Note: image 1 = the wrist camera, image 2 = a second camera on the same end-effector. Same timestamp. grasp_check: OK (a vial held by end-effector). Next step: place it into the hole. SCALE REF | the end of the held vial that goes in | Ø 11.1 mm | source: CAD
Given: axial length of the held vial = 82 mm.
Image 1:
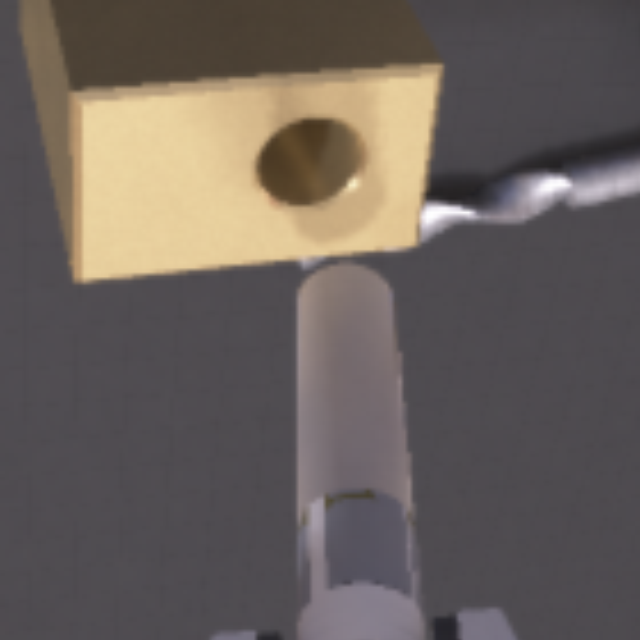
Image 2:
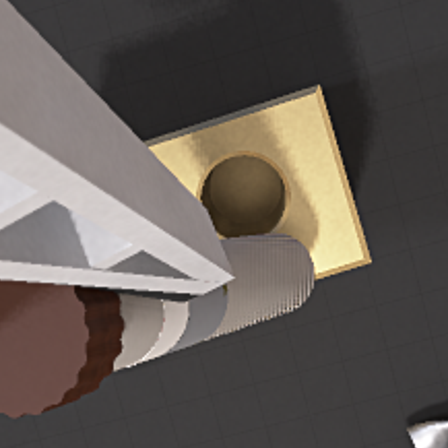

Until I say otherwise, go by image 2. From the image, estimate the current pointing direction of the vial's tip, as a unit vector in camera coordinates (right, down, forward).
[0.34, -0.14, 0.93]
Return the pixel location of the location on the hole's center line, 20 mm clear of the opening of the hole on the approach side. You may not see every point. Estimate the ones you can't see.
x=241, y=207
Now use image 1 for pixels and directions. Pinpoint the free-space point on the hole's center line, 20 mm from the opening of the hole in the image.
x=357, y=273
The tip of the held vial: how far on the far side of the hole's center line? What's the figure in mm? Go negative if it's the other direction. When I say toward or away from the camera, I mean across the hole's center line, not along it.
10
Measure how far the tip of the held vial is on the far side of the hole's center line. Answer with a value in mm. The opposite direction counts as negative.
10
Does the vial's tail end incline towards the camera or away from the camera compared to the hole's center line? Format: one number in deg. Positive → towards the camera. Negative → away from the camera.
12
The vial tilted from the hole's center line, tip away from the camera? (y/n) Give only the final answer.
yes
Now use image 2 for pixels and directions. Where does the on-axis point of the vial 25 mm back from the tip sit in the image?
x=222, y=285
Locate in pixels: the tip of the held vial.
x=277, y=273
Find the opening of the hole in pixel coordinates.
x=243, y=198
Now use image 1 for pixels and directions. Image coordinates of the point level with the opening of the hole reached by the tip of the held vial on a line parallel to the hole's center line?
x=318, y=236
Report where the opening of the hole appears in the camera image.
x=310, y=165
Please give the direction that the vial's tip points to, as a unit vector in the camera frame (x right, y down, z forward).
[-0.08, -0.53, 0.85]
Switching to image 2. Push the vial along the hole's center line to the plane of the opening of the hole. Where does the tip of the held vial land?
x=276, y=264
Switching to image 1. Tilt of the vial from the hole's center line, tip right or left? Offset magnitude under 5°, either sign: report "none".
right
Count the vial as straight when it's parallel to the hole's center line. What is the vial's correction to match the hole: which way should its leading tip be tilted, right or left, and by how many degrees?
Left, 11 degrees
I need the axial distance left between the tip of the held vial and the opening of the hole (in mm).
12
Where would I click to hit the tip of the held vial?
x=345, y=300
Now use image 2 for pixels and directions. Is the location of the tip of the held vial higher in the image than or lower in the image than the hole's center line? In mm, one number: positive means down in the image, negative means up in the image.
9
